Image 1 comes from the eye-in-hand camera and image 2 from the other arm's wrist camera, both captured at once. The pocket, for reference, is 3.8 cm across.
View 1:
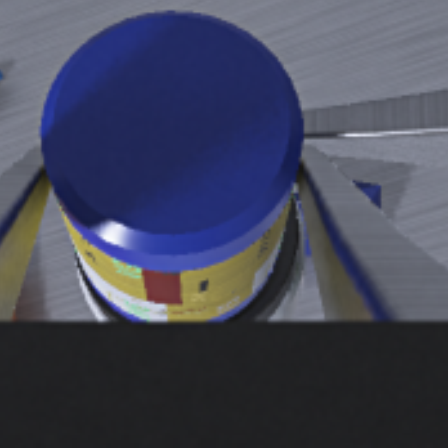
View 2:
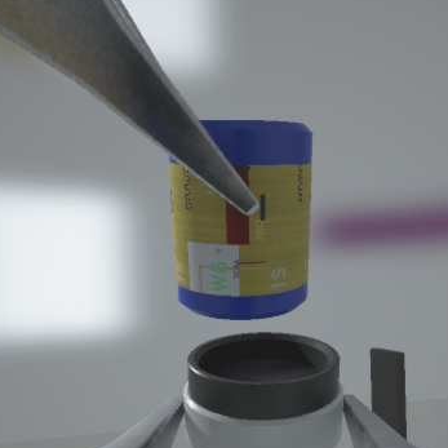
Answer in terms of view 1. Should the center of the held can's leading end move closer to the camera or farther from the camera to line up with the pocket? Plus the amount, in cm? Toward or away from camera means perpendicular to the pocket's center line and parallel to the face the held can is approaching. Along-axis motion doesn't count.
farther, 0.6 cm
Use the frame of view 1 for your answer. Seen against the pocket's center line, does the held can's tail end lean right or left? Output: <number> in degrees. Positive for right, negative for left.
4
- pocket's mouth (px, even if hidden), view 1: [184, 224]
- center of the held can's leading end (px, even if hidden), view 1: [178, 226]
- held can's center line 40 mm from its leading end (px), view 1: [172, 135]
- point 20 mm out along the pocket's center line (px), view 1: [173, 188]
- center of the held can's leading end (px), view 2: [243, 300]
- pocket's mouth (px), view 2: [263, 354]
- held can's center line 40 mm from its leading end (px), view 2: [240, 150]
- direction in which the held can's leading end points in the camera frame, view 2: [-0.01, 0.94, 0.33]
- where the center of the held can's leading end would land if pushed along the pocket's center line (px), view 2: [244, 355]
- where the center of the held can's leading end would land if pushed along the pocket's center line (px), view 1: [187, 253]
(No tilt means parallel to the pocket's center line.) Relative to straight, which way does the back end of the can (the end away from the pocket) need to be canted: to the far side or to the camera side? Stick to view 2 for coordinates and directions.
Far side
